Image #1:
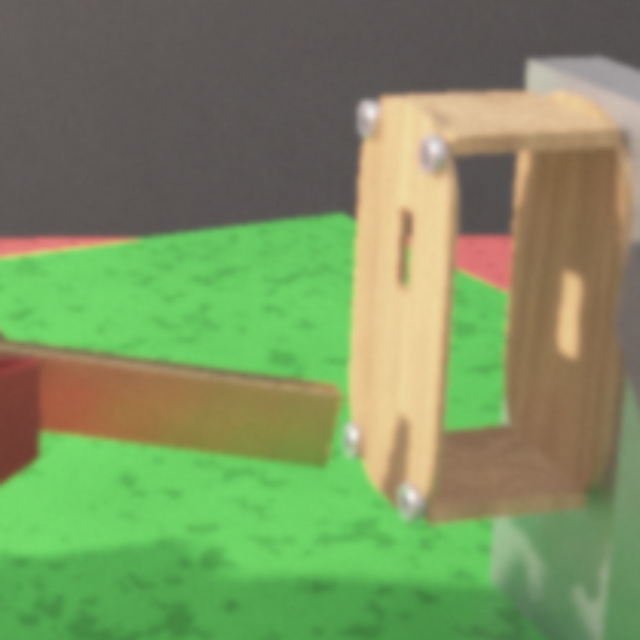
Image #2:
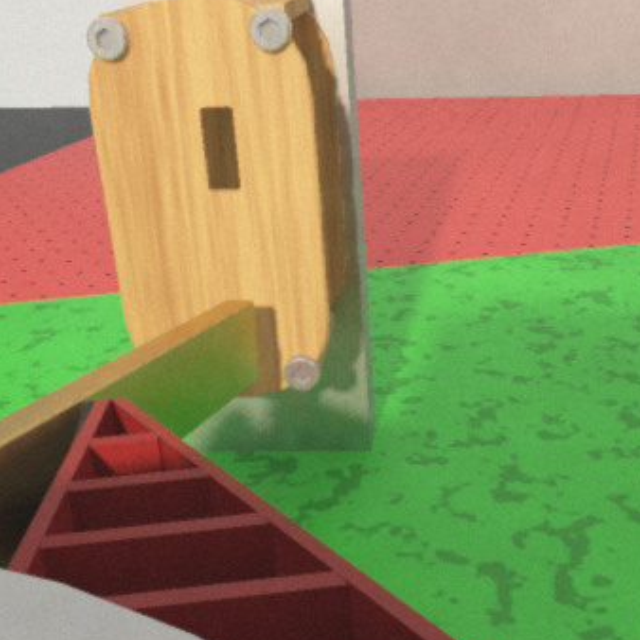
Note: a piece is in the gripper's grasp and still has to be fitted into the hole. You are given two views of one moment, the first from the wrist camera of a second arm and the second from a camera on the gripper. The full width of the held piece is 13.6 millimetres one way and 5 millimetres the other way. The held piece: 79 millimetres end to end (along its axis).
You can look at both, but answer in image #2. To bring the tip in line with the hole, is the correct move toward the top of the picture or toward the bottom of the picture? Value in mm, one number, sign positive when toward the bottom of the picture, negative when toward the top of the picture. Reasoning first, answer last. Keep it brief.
Tip at (243, 339), hole at (220, 149)
Gap along the axis ≈ 12.6 mm
Pushed straight in, it lands at (257, 311)
Its miss has a component of 160.3 px toward the bottom of the picture
Scale that way ≈ 5.61 px/mm
Offset = 160.3 / 5.61 = 28.6 mm
=> -28.6

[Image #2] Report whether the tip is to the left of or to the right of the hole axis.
right

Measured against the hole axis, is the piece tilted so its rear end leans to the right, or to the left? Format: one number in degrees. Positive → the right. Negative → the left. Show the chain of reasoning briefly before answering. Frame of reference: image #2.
Tip at (243, 339)
50 mm back along its center line: (81, 445)
If it were straight, that would be at (157, 511)
The difference has a component of 74.2 px to the left
At about 8.39 px/mm, that's 74.2 / 8.39 = 8.8 mm
Its rear end leans asin(8.8 / 50) = 10° that way, so its tip points to the right
=> -10

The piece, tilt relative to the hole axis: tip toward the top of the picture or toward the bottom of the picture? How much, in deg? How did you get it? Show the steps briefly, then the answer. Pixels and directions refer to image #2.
Tip at (243, 339)
50 mm back along its center line: (81, 445)
If it were straight, that would be at (157, 511)
The difference has a component of 56.2 px toward the top of the picture
At about 7.4 px/mm, that's 56.2 / 7.4 = 7.6 mm
Its rear end leans asin(7.6 / 50) = 9° that way, so its tip points toward the bottom of the picture
=> 9° down

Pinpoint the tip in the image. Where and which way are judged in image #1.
(332, 426)

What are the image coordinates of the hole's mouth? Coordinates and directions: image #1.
(404, 250)

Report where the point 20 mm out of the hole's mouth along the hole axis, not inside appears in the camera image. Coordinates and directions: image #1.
(290, 257)

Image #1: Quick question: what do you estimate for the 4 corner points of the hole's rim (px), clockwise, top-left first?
(400, 204), (413, 213), (409, 295), (396, 285)

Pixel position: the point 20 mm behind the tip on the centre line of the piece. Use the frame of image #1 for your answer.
(215, 410)

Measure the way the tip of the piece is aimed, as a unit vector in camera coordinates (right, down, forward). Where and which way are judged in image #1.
[0.98, 0.15, 0.15]

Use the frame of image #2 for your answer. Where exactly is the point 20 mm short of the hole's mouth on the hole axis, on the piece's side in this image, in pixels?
(190, 179)

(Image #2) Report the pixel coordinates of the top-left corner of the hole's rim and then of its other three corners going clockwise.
(198, 107), (232, 105), (241, 190), (209, 192)

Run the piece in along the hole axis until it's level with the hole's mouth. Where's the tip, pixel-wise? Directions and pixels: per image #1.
(403, 419)

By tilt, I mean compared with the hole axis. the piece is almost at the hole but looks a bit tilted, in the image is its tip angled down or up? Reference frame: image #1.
its tip is angled down.

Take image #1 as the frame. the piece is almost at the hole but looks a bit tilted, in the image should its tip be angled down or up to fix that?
its tip should be angled up.
